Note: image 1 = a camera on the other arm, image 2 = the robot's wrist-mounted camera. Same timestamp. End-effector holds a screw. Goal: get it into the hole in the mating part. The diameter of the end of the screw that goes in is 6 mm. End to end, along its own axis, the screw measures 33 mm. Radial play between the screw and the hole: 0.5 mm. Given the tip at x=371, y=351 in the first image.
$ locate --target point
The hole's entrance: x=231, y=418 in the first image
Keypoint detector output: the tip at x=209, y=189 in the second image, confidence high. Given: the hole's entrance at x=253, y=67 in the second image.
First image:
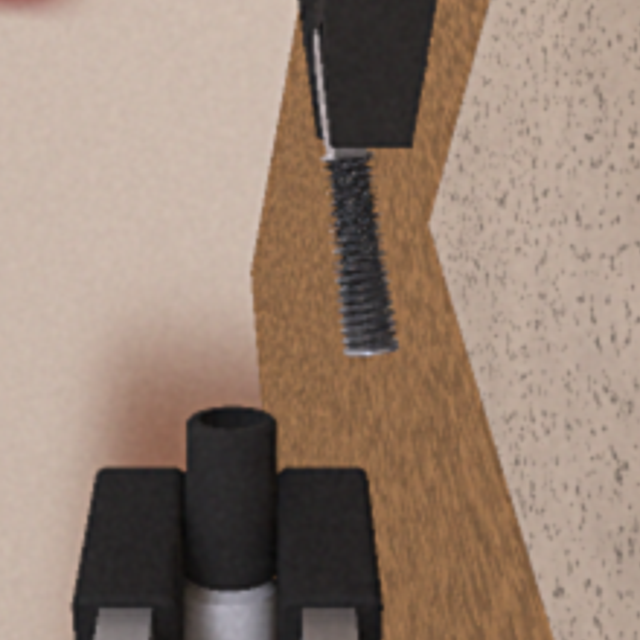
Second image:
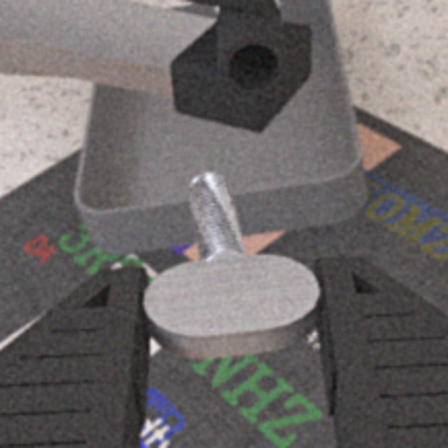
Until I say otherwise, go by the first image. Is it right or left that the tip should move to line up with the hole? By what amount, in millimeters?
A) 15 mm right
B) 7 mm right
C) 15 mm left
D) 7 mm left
C
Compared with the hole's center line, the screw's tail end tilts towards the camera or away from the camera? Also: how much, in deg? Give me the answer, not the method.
5° away
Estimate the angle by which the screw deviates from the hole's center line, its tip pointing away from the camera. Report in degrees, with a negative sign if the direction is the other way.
-5
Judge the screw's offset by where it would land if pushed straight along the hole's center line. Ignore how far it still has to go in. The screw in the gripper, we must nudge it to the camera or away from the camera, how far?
Away from the camera, 6 mm.
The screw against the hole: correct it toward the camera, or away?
away
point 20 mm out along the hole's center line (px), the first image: x=232, y=223
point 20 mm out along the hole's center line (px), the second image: x=261, y=149
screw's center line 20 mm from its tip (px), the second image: x=225, y=273
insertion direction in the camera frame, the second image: [-0.03, -0.65, 0.76]
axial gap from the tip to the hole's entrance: 8 mm
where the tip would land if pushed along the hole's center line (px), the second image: x=209, y=156
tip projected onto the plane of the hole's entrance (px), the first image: x=373, y=439
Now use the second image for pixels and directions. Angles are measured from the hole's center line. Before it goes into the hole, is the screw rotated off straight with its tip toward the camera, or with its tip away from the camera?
It's rotated with its tip away from the camera.
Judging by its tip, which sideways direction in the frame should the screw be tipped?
Right
